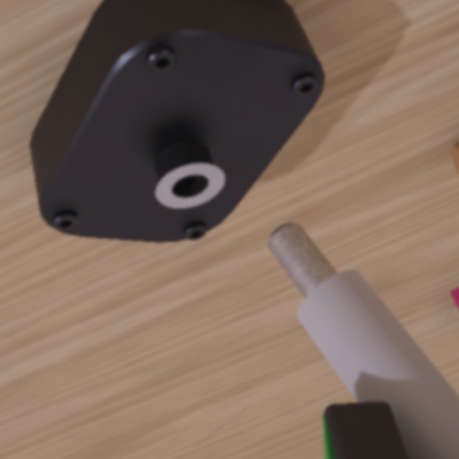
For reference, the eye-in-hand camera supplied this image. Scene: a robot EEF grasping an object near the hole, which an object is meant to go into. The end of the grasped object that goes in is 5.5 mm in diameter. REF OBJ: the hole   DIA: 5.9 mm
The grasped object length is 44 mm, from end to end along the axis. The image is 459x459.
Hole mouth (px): (190, 186)
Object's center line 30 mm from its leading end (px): (428, 427)
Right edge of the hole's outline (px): (208, 179)
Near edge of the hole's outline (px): (186, 175)
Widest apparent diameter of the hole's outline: 39 px
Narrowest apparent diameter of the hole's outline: 22 px
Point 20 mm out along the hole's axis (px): (227, 305)
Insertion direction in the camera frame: [-0.20, -0.67, 0.72]
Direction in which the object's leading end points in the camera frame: [-0.46, -0.59, 0.67]
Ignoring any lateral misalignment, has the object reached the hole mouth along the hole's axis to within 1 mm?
No
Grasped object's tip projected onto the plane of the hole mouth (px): (253, 159)
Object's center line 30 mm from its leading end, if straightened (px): (367, 454)
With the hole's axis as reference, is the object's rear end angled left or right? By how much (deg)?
Right, 15°
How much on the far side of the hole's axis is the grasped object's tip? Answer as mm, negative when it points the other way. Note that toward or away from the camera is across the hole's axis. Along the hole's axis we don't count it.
-1.2
